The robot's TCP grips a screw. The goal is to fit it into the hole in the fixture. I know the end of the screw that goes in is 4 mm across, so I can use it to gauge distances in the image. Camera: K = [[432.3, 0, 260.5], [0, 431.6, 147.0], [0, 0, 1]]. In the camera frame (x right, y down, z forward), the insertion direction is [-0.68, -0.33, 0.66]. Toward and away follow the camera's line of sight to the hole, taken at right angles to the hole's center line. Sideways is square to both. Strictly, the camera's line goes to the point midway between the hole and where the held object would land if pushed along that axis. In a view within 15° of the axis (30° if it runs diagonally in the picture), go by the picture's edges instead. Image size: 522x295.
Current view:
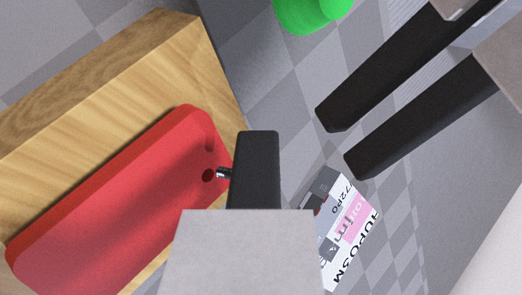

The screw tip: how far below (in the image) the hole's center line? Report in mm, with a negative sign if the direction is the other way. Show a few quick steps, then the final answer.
Tip at (219, 171), hole at (207, 175)
Gap along the axis ≈ 4.7 mm
Pushed straight in, it lands at (210, 166)
Its miss has a component of 9.1 px up in the image
Scale that way ≈ 2.92 px/mm
Offset = 9.1 / 2.92 = 3.1 mm
Final answer: -3.1
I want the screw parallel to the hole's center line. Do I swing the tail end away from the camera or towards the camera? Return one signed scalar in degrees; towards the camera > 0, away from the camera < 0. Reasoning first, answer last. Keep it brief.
Tip at (219, 171)
10 mm back along its center line: (242, 176)
If it were straight, that would be at (238, 183)
The difference has a component of 0.7 px away from the camera
At about 2.05 px/mm, that's 0.7 / 2.05 = 0.3 mm
Its tail end leans asin(0.3 / 10) = 2° that way, so its tip points towards the camera
Final answer: 2
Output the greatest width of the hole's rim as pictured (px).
15 px
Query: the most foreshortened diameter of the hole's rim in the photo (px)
11 px
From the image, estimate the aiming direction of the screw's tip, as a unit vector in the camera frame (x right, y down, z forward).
[-0.81, -0.12, 0.58]
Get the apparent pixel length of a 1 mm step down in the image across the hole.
2.9
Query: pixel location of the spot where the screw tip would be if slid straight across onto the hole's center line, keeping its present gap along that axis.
(216, 180)
